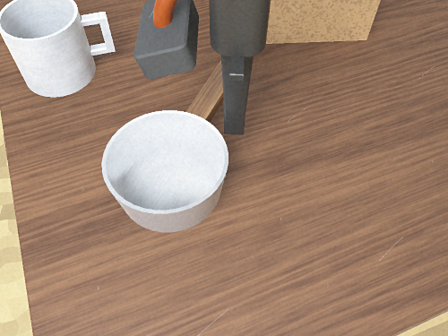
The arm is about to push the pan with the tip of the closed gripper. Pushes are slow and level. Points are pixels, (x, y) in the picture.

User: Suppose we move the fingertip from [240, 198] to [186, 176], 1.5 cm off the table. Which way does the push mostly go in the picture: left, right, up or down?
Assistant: left

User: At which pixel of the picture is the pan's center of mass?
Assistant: [173, 169]

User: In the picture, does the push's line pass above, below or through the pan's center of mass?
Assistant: Through it

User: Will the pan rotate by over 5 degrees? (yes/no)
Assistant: no
